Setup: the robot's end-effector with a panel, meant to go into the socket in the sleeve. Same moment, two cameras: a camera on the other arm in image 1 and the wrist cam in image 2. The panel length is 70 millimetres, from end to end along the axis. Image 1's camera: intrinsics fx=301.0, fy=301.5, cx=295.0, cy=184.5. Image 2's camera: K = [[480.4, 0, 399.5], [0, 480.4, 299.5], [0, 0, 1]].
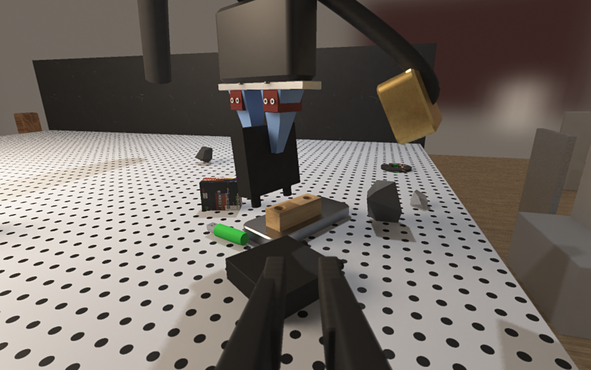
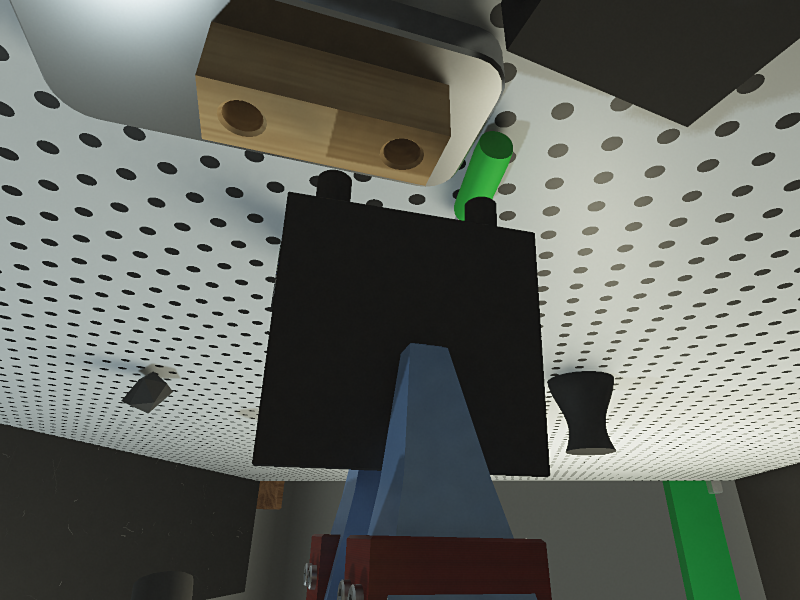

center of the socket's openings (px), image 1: (294, 202)
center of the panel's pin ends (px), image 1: (272, 200)
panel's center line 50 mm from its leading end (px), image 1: (266, 147)
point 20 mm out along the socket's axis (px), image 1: (294, 183)
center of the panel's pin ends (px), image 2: (410, 191)
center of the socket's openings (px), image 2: (325, 137)
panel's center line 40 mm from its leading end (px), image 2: (405, 338)
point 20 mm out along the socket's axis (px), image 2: (317, 202)
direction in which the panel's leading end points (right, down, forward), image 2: [0.04, -0.94, 0.34]
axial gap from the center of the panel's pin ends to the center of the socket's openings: 7 mm
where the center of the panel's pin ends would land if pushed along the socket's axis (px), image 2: (410, 171)
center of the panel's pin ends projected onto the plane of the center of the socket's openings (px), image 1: (273, 207)
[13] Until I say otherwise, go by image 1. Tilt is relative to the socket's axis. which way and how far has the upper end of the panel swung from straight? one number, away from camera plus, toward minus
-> +4°
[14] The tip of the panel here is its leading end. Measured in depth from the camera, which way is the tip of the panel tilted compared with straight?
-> Toward the camera
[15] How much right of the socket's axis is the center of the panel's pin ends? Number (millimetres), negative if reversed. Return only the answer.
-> -21
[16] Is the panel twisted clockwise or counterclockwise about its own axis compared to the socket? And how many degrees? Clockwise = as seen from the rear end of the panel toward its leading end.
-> counterclockwise, 1 degree
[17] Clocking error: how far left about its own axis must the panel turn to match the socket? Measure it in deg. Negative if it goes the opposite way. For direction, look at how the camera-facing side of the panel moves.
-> 1
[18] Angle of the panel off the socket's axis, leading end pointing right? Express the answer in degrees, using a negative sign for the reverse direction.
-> 5
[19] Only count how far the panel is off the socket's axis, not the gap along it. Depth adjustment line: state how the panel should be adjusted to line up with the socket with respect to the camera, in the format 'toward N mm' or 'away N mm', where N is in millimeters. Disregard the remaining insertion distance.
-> away 13 mm
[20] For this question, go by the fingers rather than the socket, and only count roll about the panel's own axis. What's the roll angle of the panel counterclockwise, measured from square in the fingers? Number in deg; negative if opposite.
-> 2
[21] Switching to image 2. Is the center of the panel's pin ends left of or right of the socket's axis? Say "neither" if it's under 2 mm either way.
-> right
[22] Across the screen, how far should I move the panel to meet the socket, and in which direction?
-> 23 mm to the left
